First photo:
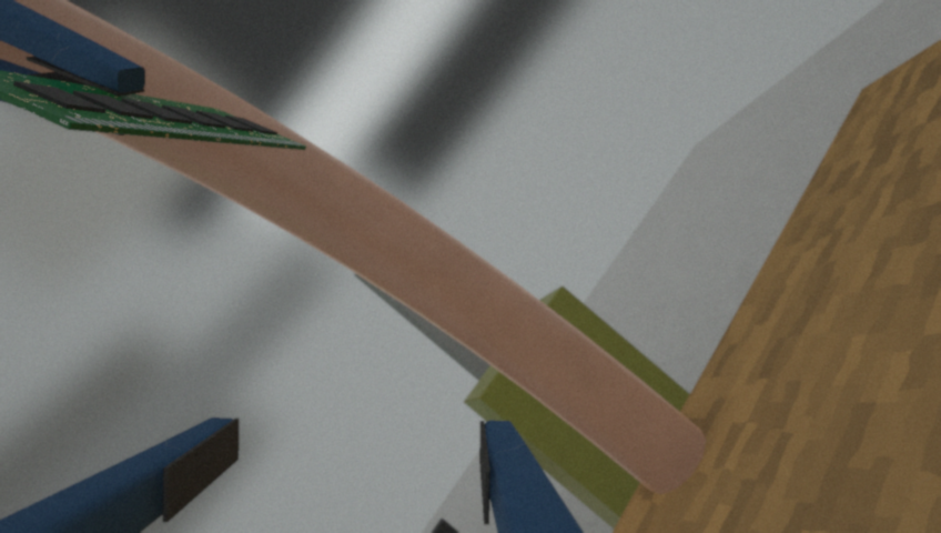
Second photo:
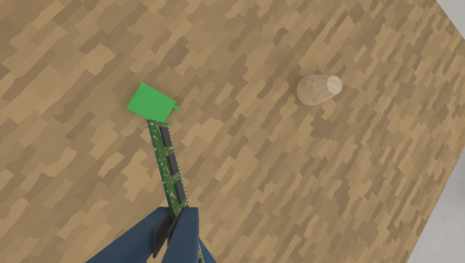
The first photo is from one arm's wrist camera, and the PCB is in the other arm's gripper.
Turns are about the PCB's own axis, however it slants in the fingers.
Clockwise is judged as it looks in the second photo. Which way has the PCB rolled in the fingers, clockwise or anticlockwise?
anticlockwise
